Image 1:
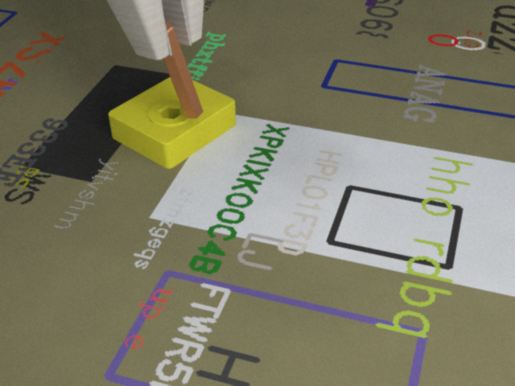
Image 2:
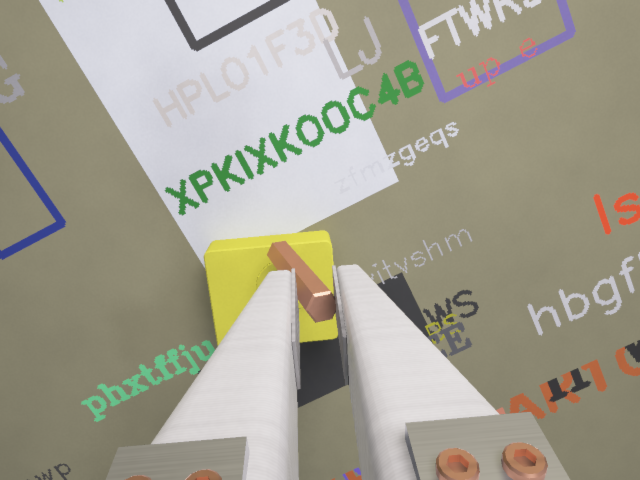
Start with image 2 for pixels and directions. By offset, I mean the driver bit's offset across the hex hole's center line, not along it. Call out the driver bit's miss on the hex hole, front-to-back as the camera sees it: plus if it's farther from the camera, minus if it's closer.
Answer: -15 mm
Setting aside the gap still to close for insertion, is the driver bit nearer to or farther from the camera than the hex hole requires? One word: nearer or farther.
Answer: nearer
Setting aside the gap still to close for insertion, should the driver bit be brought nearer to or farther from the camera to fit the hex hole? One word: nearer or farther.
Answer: farther
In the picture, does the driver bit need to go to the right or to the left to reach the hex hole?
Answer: It needs to go to the right.
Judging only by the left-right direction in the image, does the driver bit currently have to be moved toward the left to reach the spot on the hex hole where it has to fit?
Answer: No
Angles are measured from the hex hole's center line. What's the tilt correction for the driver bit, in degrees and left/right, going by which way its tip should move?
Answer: 15.0° right
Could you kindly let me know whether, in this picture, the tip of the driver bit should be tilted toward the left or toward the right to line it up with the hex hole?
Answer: The tip should be tilted toward the right.
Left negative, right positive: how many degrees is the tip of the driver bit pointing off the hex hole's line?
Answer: -15.0°
